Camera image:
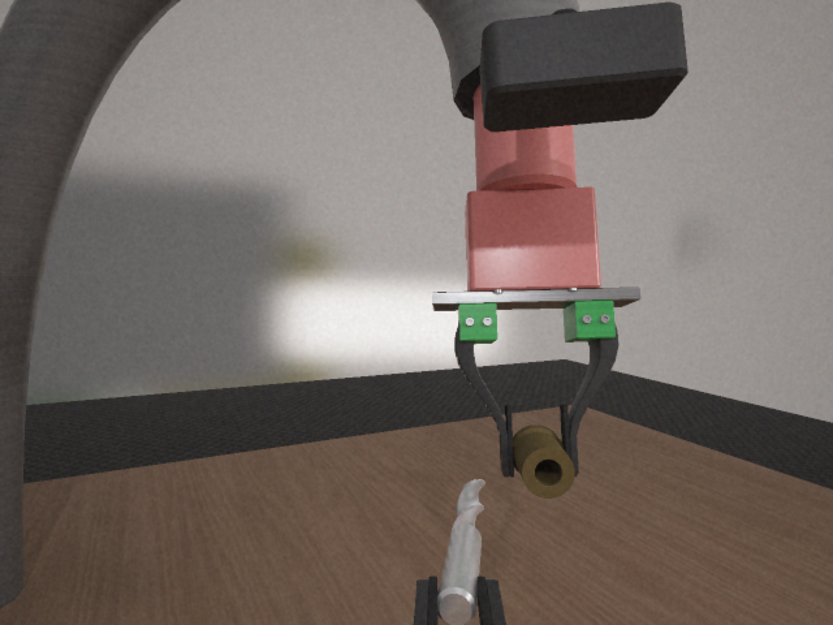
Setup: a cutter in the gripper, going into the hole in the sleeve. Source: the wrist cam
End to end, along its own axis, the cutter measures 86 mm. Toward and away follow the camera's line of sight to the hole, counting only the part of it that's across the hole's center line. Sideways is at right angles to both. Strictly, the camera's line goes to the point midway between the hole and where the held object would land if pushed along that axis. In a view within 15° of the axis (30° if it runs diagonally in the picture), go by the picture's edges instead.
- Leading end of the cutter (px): (473,485)
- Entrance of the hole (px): (548,473)
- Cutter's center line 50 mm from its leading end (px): (465,541)
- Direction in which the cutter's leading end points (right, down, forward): [0.16, -0.02, 0.99]
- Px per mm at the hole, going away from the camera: 2.4
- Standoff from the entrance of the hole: 3 mm
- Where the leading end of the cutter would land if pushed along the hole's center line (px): (473,482)
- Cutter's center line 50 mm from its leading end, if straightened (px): (484,547)

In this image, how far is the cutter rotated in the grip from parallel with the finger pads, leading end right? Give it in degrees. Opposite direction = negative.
+7

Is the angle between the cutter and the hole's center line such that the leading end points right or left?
Right

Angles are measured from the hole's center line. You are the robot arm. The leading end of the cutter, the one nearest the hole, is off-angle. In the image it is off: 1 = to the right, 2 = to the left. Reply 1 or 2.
1

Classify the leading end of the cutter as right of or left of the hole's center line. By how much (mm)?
Left, 31 mm

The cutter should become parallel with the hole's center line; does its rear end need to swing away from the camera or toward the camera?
Away

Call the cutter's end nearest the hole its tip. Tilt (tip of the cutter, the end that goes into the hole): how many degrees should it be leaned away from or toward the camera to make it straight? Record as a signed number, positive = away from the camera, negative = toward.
-4°
